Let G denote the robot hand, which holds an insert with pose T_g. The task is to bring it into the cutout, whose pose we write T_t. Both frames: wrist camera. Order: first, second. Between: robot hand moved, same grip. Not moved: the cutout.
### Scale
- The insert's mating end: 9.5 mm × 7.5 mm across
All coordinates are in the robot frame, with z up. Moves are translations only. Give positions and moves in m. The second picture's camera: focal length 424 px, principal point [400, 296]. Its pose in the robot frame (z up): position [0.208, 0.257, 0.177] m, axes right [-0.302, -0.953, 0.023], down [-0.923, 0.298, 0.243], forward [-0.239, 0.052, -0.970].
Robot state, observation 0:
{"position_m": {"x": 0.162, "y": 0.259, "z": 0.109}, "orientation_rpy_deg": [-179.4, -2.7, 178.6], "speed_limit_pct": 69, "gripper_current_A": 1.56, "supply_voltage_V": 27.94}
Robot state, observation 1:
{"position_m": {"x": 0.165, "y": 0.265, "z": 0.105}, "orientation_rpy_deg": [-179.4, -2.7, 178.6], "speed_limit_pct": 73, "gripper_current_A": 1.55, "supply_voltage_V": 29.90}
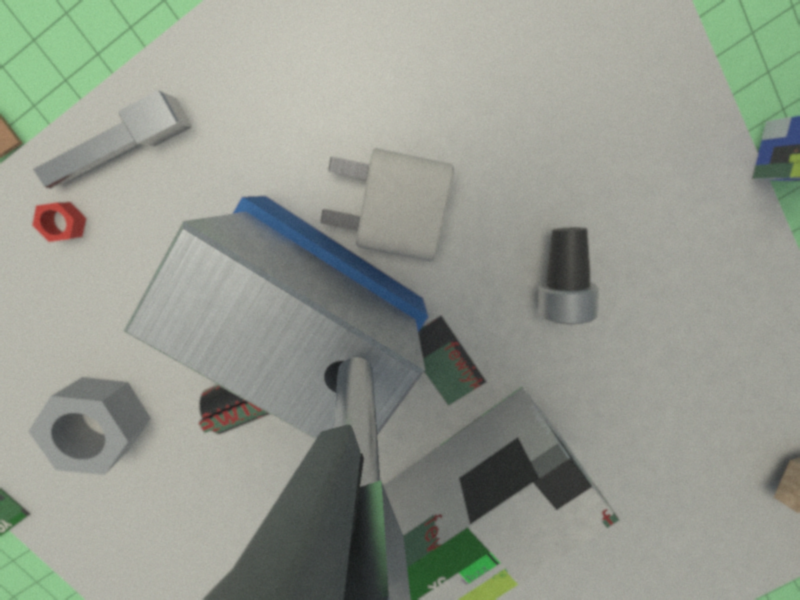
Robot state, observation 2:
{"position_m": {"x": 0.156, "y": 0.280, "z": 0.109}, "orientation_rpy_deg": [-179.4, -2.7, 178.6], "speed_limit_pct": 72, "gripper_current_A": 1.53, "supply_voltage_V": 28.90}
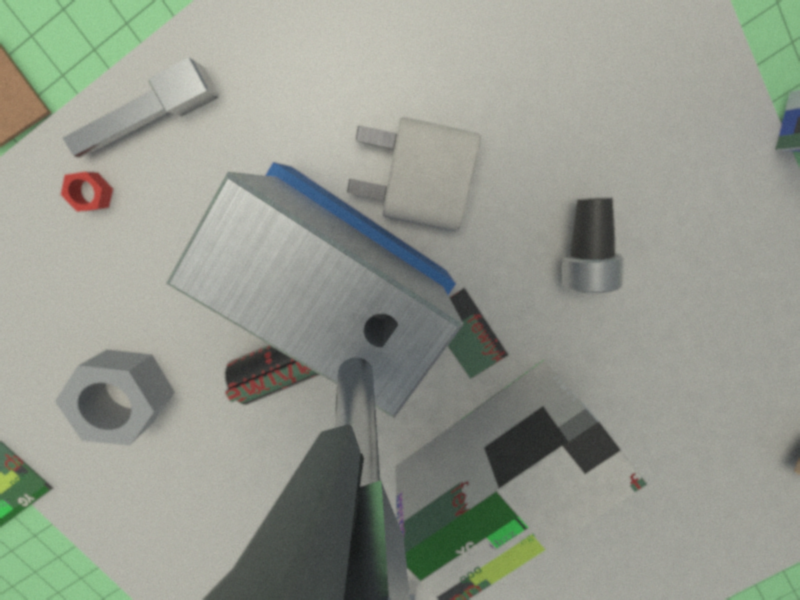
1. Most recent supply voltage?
28.90 V
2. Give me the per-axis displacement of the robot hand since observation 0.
{"x": -0.006, "y": 0.021, "z": 0.000}
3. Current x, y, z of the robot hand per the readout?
{"x": 0.156, "y": 0.280, "z": 0.109}
